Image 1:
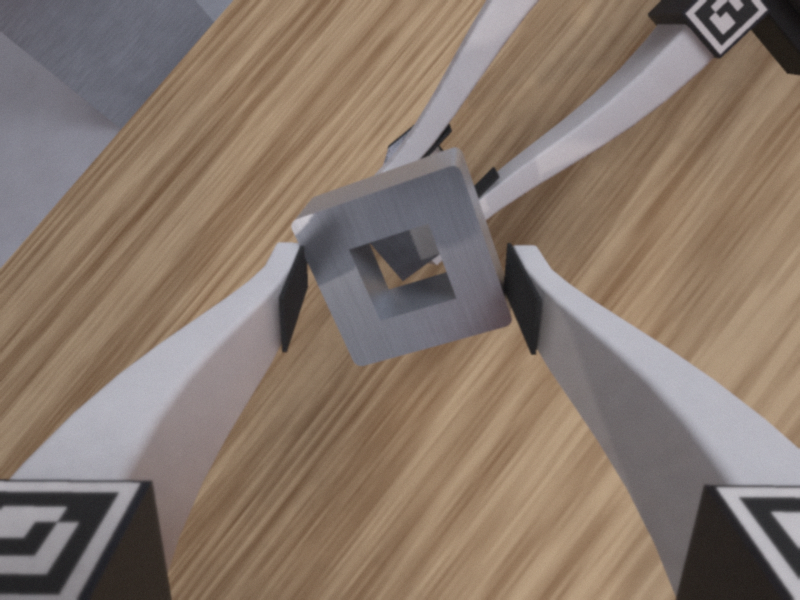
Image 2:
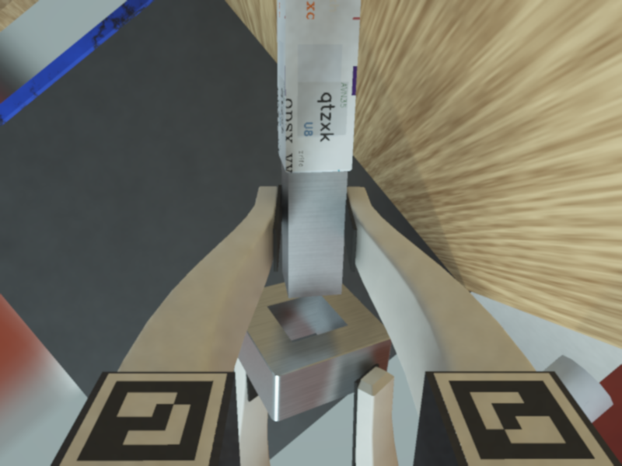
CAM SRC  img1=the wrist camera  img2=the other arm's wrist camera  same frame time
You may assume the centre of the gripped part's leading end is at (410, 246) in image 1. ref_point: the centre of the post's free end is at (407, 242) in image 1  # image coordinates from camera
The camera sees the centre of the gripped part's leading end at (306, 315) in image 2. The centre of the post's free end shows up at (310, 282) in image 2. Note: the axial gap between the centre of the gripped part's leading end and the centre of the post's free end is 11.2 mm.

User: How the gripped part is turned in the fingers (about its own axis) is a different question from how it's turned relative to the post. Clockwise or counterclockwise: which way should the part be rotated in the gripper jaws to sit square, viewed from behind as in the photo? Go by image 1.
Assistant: Clockwise
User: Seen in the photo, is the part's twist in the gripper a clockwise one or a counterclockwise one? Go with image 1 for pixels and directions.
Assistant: It's a counterclockwise twist.
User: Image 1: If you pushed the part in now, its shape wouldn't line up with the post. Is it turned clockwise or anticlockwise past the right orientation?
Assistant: It's turned clockwise past it.
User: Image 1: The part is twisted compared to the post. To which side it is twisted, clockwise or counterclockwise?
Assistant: Clockwise
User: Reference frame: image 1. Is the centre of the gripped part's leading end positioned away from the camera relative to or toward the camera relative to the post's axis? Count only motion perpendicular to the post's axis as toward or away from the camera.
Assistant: toward
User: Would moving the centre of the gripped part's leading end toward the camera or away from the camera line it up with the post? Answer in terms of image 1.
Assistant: away
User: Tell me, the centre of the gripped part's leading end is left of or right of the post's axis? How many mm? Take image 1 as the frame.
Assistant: 0.9 mm right
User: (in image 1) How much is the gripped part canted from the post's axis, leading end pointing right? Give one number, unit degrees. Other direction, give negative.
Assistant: +3.5
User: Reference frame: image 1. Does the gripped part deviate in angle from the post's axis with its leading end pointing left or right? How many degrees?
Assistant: 3.5° right
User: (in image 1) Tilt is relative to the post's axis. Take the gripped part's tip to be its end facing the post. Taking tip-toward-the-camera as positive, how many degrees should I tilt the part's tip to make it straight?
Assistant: -1.8 degrees
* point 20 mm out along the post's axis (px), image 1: (404, 268)
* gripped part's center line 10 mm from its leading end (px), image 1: (406, 260)
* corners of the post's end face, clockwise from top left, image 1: (365, 238), (411, 202), (449, 247), (402, 281)
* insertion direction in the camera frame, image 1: [0.05, -0.40, 0.91]
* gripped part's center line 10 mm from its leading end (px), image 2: (305, 338)
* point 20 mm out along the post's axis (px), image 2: (309, 331)
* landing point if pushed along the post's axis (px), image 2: (307, 287)
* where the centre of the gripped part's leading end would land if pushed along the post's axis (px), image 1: (411, 232)
